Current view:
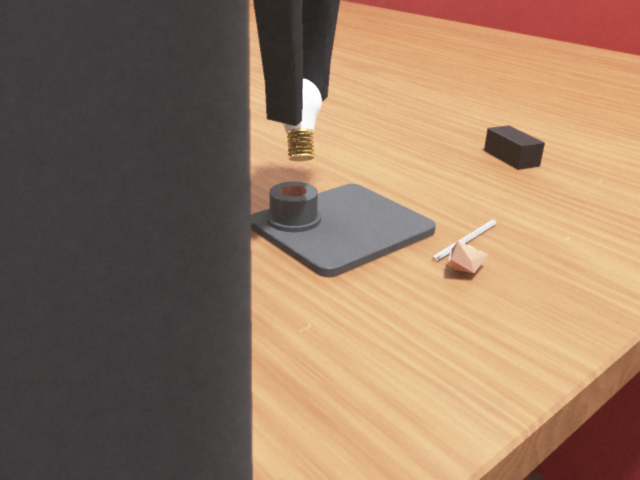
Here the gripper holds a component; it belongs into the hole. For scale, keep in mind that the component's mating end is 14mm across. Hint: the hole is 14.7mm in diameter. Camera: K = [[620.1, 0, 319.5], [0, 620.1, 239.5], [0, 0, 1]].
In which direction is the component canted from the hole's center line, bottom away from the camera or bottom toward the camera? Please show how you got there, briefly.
If it were straight, the component would be seen about 69° from end-on
It's seen about 103° from end-on
Its rear end leans 103 - 69 = 34° away from the camera, so its bottom points toward the camera
Final answer: toward
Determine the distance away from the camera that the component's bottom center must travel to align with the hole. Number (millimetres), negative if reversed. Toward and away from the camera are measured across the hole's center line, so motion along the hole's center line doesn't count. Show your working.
Bottom at (301, 158), hole at (293, 190)
Gap along the axis ≈ 26.3 mm
Pushed straight in, it lands at (301, 205)
Its miss has a component of 14.1 px toward the camera
Scale that way ≈ 0.78 px/mm
Offset = 14.1 / 0.78 = 18.1 mm
Final answer: +18.1
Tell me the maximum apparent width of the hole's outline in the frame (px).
26 px
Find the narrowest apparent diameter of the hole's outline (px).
11 px
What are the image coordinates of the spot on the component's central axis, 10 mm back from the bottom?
(300, 139)
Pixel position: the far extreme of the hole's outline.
(293, 185)
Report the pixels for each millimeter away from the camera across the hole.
0.7
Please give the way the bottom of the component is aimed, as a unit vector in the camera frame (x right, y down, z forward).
[0.07, 0.99, -0.09]
